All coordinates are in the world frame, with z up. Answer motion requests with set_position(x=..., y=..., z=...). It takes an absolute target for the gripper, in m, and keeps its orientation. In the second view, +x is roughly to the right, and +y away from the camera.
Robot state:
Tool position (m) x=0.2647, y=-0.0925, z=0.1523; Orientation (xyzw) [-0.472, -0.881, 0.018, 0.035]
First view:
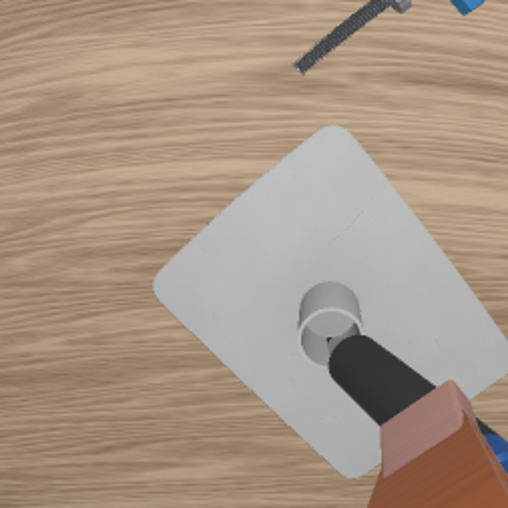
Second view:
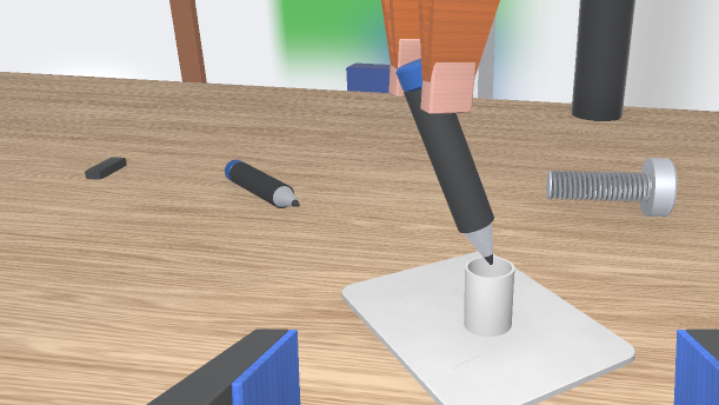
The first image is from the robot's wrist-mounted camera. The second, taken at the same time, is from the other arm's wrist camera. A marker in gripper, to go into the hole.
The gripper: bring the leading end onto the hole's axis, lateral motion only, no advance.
set_position(x=0.2641, y=-0.0915, z=0.1523)

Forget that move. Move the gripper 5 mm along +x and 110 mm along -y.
set_position(x=0.2697, y=-0.2025, z=0.1523)
